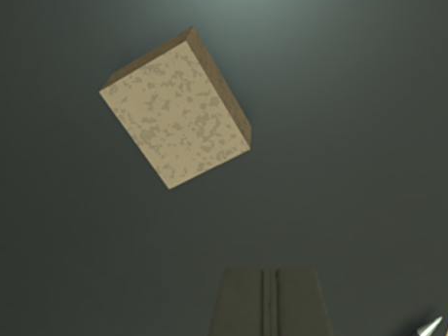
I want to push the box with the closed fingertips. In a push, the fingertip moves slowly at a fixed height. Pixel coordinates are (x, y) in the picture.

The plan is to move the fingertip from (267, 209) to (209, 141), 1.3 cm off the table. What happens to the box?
It slides along with almost no turn.
